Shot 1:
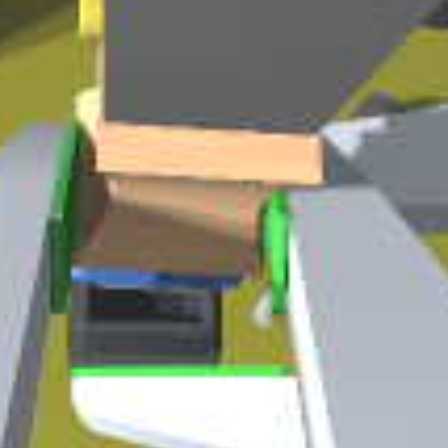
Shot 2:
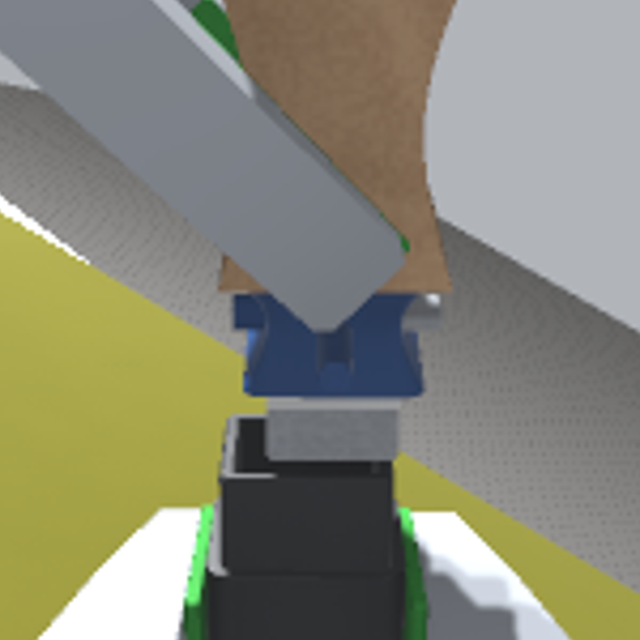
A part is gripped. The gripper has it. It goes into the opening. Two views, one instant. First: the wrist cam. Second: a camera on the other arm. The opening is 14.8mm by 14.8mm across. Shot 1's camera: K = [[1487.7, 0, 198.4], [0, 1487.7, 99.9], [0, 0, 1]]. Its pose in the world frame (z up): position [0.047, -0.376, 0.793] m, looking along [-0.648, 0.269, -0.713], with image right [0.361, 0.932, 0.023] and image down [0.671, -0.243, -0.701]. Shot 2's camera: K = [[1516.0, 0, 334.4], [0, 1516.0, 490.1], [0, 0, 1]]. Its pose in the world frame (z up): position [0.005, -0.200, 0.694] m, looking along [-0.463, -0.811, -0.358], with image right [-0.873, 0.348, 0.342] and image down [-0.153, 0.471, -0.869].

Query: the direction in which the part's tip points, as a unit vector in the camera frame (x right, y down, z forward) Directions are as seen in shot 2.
[-0.01, 0.86, 0.50]
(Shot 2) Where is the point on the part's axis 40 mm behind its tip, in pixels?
(336, 53)
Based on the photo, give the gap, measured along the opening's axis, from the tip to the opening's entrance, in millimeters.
1 mm
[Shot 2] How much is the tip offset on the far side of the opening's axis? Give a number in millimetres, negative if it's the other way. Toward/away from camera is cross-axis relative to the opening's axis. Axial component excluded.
0
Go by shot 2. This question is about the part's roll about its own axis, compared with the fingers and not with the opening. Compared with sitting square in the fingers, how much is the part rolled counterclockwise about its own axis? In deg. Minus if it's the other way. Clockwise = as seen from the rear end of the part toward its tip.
0
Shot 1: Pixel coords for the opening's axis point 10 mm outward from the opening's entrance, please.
(150, 239)
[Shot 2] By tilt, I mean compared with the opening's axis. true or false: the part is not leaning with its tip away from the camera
false
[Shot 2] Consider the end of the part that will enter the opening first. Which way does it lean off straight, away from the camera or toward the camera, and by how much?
Away from the camera, 6°
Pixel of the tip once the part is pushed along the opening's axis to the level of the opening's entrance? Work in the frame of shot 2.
(331, 444)
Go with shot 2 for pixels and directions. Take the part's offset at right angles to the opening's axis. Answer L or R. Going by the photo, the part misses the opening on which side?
R
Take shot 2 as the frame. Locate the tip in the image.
(331, 431)
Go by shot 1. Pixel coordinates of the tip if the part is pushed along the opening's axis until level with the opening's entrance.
(147, 246)
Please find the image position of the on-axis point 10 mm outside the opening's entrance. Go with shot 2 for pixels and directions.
(307, 356)
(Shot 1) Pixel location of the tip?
(147, 242)
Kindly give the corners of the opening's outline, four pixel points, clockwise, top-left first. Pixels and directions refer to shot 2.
(240, 418), (373, 419), (379, 473), (234, 472)
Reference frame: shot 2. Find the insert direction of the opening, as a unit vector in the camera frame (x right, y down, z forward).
[-0.01, 0.91, 0.42]
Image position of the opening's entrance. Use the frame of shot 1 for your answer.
(148, 265)
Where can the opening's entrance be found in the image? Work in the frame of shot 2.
(306, 444)
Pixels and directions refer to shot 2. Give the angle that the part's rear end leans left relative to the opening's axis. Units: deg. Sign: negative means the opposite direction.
0
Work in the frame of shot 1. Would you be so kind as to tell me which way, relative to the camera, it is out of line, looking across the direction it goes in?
Away from the camera
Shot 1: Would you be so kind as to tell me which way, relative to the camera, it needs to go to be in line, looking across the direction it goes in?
Toward the camera
